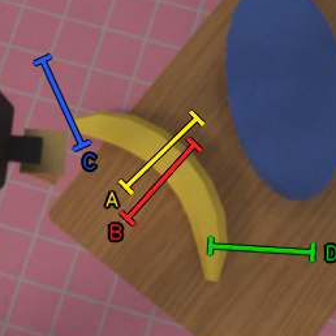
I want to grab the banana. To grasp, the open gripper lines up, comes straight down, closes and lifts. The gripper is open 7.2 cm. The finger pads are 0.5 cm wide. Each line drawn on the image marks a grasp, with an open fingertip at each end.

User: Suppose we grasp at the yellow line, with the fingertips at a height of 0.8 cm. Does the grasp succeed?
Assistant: Yes.
